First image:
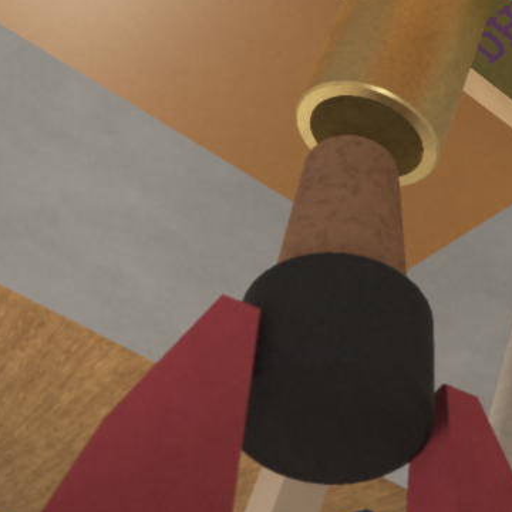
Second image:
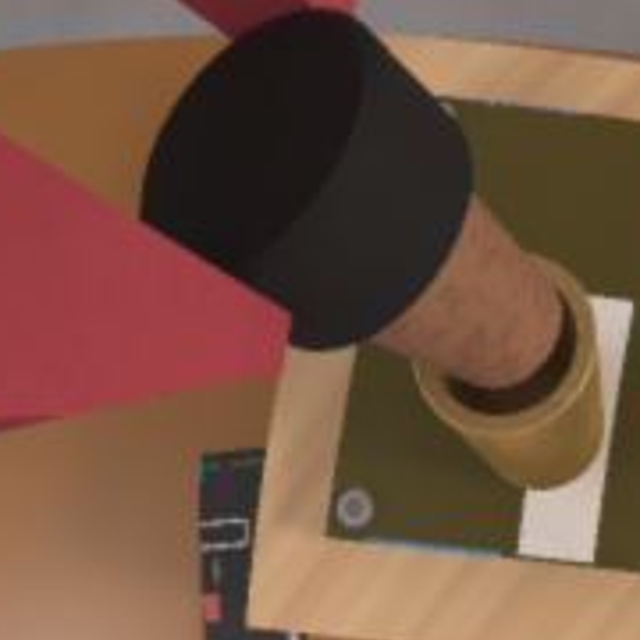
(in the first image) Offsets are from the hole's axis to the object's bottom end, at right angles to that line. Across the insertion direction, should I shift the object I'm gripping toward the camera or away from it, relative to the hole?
I should shift it toward the camera.
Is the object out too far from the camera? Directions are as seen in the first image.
Yes
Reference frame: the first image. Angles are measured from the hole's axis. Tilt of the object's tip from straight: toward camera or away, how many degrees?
Away, 19.4°
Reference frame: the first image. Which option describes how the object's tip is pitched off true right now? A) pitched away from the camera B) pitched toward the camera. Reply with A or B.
A
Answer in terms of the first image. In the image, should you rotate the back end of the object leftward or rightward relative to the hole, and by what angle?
Leftward, 9.7°
